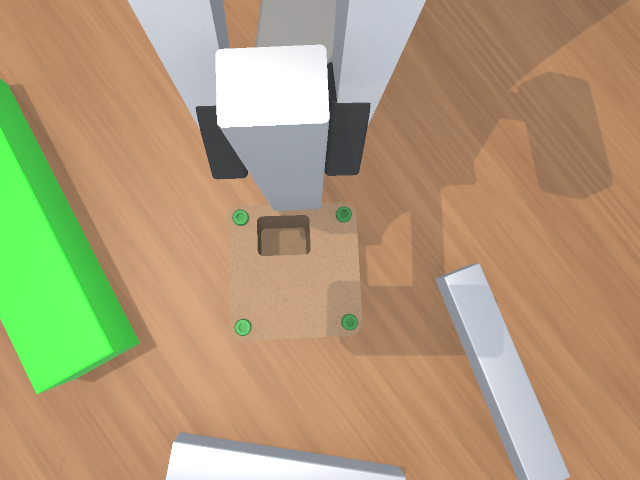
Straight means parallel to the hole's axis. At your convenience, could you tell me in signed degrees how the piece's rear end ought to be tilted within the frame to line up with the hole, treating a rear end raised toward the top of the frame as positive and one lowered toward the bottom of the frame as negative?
+3°
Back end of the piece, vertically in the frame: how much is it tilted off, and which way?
3°, down
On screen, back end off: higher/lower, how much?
Lower, 3°
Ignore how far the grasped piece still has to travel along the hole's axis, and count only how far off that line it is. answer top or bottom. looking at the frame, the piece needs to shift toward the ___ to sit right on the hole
bottom
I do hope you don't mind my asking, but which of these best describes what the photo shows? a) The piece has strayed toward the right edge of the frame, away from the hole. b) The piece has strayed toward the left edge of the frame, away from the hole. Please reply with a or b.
a
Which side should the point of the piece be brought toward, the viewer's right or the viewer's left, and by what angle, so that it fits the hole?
The viewer's left, 4°
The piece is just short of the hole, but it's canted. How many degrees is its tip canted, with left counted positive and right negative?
-4°
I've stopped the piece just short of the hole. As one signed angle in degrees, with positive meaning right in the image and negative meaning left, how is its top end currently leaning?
-4°
